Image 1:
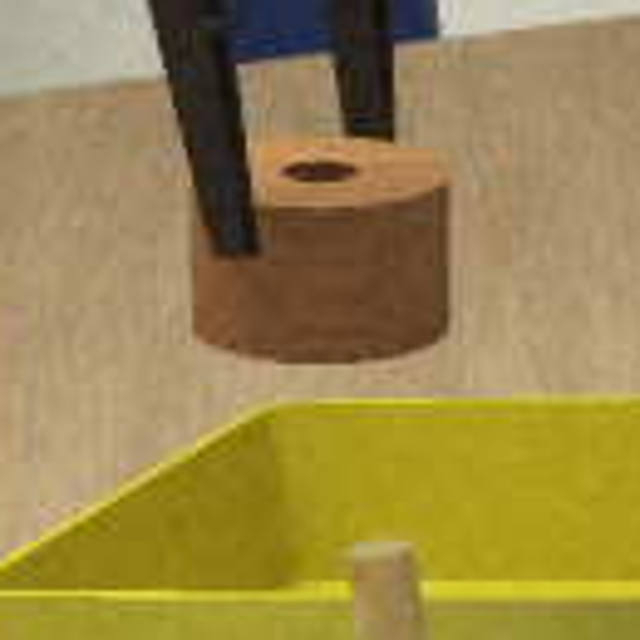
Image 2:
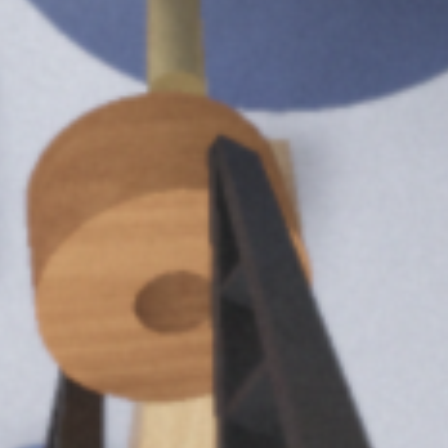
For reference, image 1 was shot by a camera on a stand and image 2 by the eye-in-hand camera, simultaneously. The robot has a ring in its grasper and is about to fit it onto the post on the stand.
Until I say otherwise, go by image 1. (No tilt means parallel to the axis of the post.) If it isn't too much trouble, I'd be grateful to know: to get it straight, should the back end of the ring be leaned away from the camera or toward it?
Away

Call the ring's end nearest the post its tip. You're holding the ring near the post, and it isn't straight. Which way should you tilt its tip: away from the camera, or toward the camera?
toward

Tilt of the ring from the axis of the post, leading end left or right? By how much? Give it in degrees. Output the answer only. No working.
Left, 7°

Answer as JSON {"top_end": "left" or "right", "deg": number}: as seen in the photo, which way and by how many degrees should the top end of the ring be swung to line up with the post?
{"top_end": "left", "deg": 7}
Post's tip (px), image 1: (379, 548)
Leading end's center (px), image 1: (321, 326)
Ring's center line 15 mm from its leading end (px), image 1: (320, 205)
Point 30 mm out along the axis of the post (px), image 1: (345, 307)
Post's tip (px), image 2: (176, 98)
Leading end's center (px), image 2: (153, 198)
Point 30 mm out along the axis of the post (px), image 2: (179, 219)
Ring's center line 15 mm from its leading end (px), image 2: (170, 279)
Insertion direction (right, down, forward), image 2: [0.00, -0.60, 0.80]
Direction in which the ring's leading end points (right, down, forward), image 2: [-0.13, -0.66, 0.74]
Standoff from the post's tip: 27.8 mm
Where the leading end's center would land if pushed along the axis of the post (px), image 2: (153, 88)
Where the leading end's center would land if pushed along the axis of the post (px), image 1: (352, 548)

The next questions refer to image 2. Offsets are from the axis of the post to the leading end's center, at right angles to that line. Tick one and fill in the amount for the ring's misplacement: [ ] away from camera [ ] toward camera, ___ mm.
Toward camera, 1.6 mm

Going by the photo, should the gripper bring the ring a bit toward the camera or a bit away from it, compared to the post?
A bit away from the camera, 1.6 mm.
